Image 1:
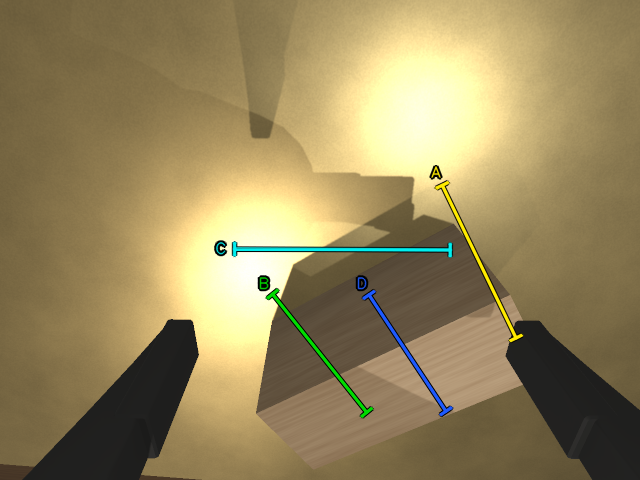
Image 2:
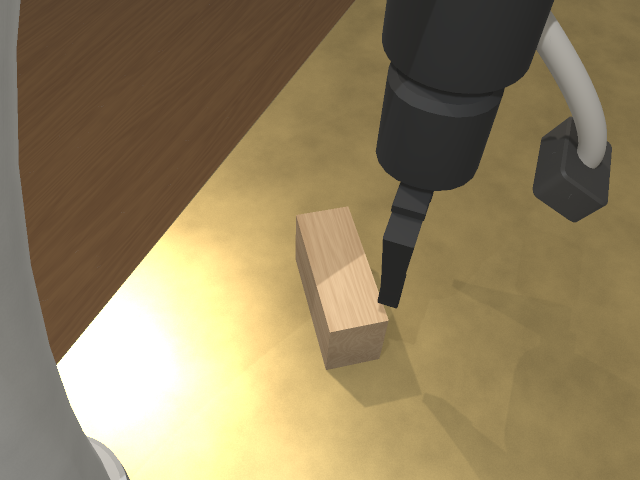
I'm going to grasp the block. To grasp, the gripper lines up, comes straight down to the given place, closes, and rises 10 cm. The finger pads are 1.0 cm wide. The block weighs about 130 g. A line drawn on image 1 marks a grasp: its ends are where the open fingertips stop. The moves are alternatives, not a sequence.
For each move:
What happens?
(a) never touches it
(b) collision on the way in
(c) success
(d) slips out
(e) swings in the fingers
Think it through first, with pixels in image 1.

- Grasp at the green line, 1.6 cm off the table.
Open fingertips: (272, 294) and (366, 412)
Way in: clear.
The fingers overlap it by 3.9 cm from their tips.
Width at the pads: 3.9 cm
Once gripped, the pads press on it head-on.
Weight: about 130 g
Center of mass: (386, 342), 3.3 cm horizontally from the middle of where it's gripped
The pads can hold that.
Answer: c

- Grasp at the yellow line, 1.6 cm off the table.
Open fingertips: (442, 185) and (516, 337)
Way in: clear.
The fingers overlap it by 4.0 cm from their tips.
Width at the pads: 3.9 cm
Once gripped, the pads press on it head-on.
Weight: about 130 g
Center of mass: (386, 342), 4.9 cm horizontally from the middle of where it's gripped
The pads can hold that.
Answer: c
